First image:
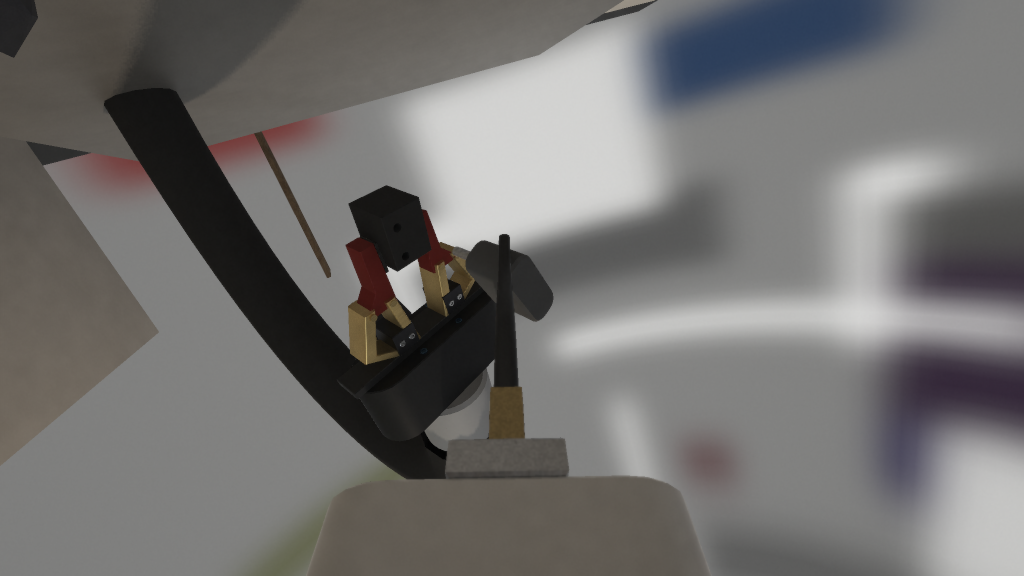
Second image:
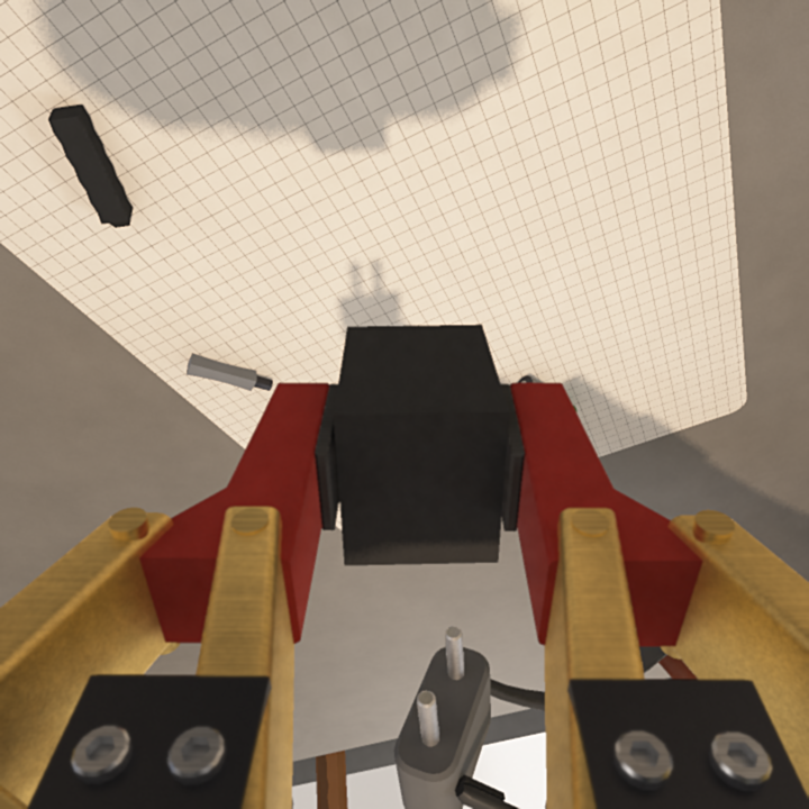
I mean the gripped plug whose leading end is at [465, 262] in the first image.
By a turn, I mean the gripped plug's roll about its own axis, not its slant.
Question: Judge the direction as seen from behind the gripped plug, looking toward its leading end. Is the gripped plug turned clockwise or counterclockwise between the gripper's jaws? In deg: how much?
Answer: Counterclockwise, 29.0 degrees

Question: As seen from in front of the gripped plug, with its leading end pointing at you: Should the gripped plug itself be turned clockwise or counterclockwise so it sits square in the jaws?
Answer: Counterclockwise
